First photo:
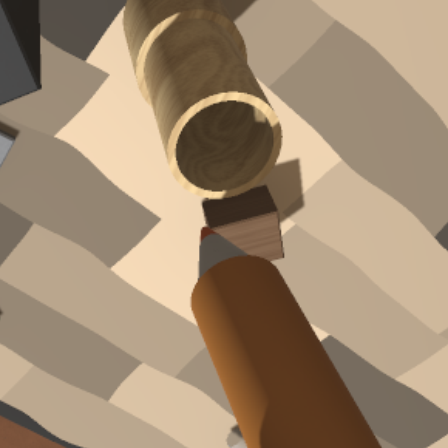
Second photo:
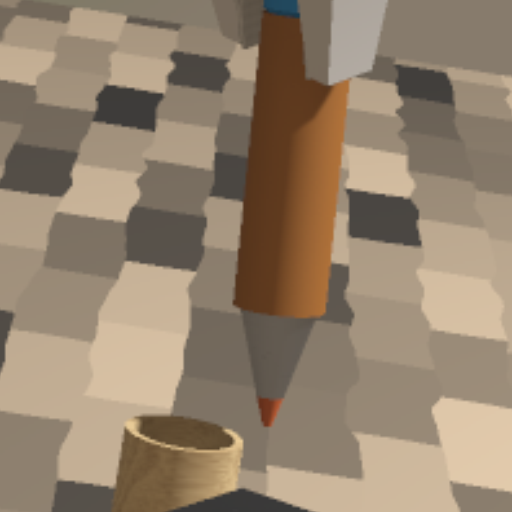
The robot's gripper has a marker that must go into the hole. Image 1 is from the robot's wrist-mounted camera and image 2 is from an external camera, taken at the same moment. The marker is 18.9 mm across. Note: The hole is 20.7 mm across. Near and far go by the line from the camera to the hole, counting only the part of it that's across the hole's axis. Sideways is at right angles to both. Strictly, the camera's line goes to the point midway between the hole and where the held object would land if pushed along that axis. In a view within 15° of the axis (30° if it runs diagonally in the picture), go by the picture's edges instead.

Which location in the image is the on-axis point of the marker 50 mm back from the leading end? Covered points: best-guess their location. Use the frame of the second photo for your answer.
(291, 184)

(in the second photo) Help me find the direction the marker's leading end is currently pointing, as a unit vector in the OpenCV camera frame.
[-0.09, 0.98, 0.15]

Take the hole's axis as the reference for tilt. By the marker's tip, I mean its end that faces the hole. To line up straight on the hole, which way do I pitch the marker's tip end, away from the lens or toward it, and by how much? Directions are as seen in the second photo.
Away from the lens, 4°

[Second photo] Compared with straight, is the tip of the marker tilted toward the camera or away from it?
The tip is tilted 4° toward the camera.

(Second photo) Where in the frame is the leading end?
(267, 425)

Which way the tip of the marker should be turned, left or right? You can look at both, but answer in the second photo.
It should be turned to the left.

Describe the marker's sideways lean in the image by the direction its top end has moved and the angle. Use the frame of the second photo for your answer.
Left, 4°

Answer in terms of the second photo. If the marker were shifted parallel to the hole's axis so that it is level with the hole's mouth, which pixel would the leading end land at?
(265, 433)

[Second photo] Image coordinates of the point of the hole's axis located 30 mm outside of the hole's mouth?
(207, 291)

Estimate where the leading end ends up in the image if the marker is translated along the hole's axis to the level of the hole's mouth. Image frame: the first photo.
(203, 226)

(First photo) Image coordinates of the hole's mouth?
(224, 147)

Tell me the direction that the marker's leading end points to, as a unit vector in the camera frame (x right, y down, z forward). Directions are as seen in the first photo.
[-0.14, -0.64, 0.75]

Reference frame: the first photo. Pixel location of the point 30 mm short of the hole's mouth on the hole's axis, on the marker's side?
(255, 224)

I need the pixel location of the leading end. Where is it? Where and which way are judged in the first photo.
(204, 229)

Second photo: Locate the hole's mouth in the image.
(184, 433)

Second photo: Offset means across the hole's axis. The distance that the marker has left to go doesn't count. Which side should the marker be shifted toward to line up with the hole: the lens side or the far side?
the lens side

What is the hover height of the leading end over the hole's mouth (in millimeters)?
1.7 mm

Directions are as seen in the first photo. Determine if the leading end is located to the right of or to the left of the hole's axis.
Left

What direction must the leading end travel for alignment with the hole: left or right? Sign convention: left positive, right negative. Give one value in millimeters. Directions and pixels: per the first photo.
-9.7

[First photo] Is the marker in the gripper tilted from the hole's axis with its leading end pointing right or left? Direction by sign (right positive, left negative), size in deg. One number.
-5

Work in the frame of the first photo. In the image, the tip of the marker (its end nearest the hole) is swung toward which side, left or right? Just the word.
left
